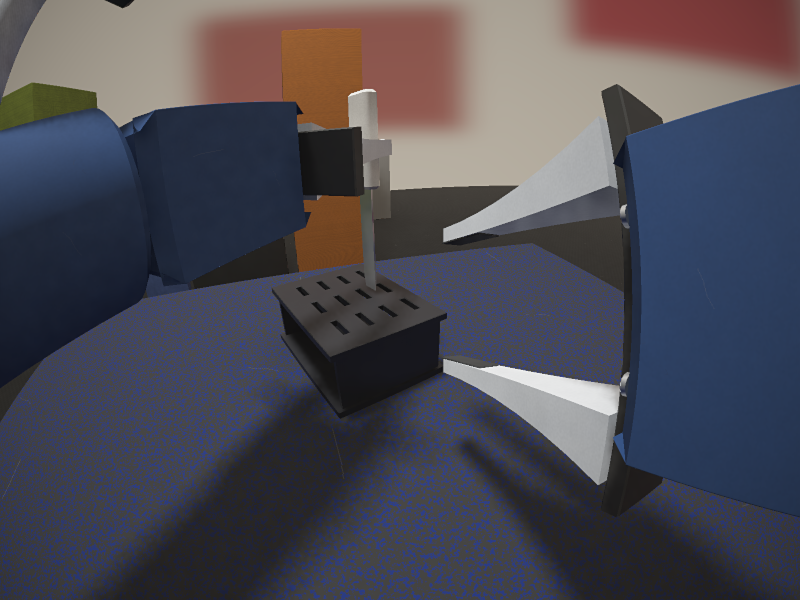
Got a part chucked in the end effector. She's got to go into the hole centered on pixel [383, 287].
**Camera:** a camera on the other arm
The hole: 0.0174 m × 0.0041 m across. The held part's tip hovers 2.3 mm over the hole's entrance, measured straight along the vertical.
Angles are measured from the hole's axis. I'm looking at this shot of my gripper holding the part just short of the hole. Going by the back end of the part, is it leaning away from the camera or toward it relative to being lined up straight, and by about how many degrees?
Away from the camera, 3°

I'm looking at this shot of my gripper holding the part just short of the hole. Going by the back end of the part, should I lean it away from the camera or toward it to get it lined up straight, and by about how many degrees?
Toward the camera, 3°

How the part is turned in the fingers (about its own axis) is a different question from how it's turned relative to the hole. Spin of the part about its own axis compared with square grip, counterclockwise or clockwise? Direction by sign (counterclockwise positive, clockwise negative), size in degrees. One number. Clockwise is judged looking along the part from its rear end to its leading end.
-30

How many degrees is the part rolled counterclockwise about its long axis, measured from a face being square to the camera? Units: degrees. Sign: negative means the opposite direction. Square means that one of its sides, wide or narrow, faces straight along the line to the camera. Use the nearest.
+30

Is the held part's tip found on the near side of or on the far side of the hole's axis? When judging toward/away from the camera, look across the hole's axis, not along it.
near side

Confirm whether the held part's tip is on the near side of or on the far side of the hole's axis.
near side

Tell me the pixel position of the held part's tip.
(370, 287)

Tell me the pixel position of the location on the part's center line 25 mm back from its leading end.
(368, 252)

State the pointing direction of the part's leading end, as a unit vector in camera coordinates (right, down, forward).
[0.03, 0.91, 0.41]

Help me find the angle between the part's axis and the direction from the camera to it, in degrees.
68 degrees

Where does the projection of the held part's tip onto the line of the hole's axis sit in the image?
(383, 284)

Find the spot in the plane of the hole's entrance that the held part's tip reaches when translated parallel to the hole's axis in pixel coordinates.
(371, 290)
